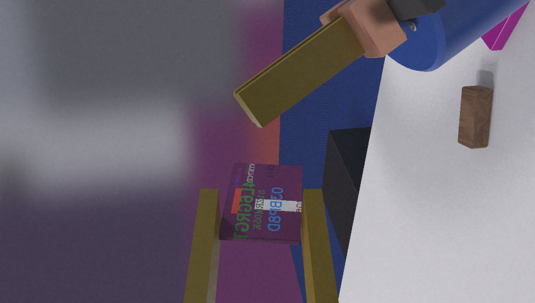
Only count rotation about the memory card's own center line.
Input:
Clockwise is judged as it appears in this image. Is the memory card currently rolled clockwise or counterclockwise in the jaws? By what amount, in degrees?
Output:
counterclockwise, 1°

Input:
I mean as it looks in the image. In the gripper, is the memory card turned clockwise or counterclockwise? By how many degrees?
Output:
counterclockwise, 1°

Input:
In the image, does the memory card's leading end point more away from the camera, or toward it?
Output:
away
